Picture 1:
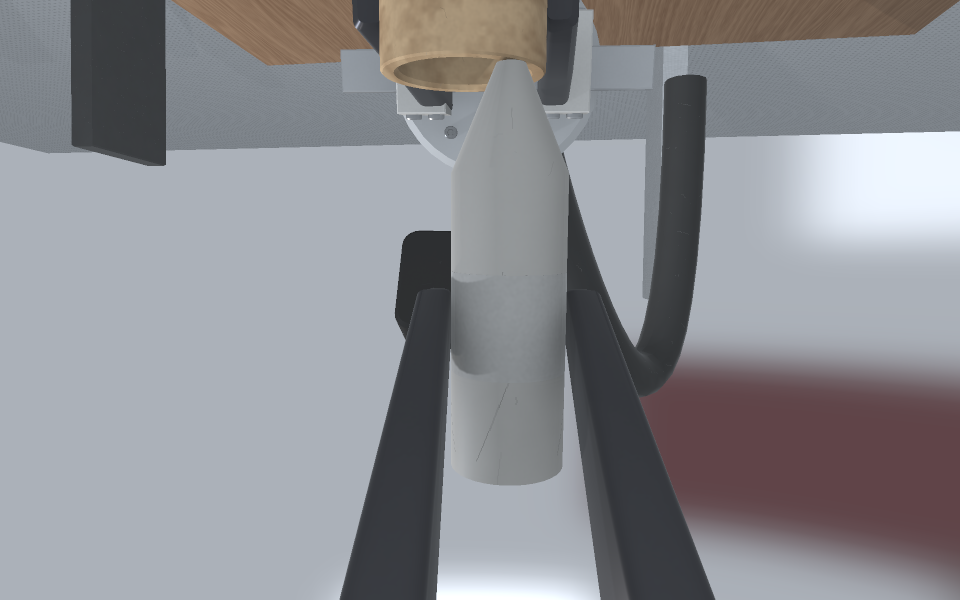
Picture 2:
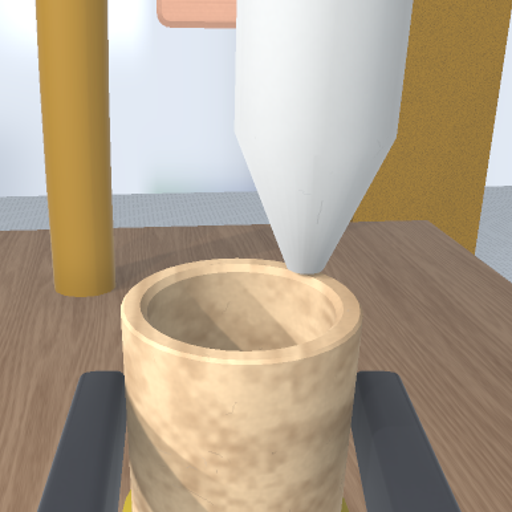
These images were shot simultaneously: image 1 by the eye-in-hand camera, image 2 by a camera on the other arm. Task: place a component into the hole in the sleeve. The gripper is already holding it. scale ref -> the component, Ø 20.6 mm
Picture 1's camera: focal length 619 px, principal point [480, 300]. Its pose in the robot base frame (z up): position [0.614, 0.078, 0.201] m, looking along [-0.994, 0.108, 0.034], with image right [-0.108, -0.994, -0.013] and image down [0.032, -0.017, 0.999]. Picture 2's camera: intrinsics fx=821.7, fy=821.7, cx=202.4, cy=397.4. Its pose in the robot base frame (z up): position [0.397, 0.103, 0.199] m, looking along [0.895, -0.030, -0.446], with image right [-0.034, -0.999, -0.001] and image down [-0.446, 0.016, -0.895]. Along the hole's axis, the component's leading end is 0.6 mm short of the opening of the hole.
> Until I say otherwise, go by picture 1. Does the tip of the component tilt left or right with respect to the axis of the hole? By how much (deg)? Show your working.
Tip at [511, 63]
50 mm back along its center line: [507, 350]
If it were straight, that would be at [507, 350]
The difference has a component of 0.0 px left
At about 5.52 px/mm, that's 0.0 / 5.52 = 0.0 mm
Its tail end leans asin(0.0 / 50) = 0° that way
Final answer: 0°

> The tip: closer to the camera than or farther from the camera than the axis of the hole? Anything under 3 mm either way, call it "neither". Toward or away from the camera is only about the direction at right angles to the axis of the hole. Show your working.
Picture 1: tip at [511, 63], hole at [463, 75]
Picture 2: tip at [305, 266], hole at [241, 303]
Let g be the gap along the axis, d the offset away from picture 1's camera, and s the offset to the right in picture 1
s ≈ 8.6 mm
In picture 1 it looks -2.0 mm out along the axis: 0.98 g + 0.22 d - 0.01 s = -2.0
In picture 2 it looks 5.2 mm out along the axis: 0.91 g - 0.42 d - 0.01 s = 5.2
Solving: g = 0.6 mm, d = -11.3 mm
Final answer: Closer

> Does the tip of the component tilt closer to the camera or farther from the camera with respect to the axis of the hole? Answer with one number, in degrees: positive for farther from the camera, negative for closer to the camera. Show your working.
Tip at [511, 63]
50 mm back along its center line: [507, 350]
If it were straight, that would be at [507, 350]
The difference has a component of 0.0 px closer to the camera
At about 1.15 px/mm, that's 0.0 / 1.15 = 0.0 mm
Its tail end leans asin(0.0 / 50) = 0° that way
Final answer: 0

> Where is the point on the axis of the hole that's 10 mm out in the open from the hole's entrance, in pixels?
[463, 129]

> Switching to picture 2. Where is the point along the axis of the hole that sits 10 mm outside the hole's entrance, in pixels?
[243, 228]

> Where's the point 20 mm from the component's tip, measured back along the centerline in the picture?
[315, 119]

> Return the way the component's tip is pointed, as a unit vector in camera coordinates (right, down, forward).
[0.00, 0.85, 0.53]

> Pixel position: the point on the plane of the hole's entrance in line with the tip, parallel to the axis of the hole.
[304, 270]

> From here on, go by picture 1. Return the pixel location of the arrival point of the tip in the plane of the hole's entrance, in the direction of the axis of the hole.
[511, 59]
